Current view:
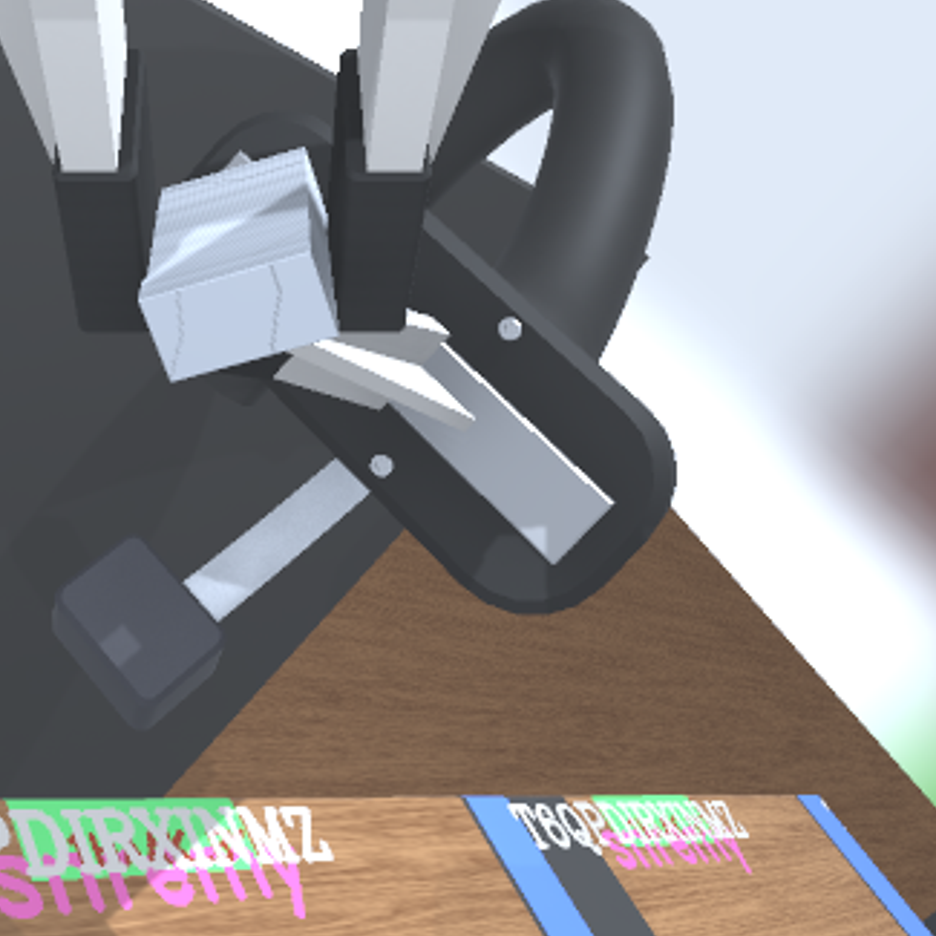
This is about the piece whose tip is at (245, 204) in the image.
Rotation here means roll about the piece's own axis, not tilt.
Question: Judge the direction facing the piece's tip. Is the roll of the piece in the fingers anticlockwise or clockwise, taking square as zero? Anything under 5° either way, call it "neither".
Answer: clockwise
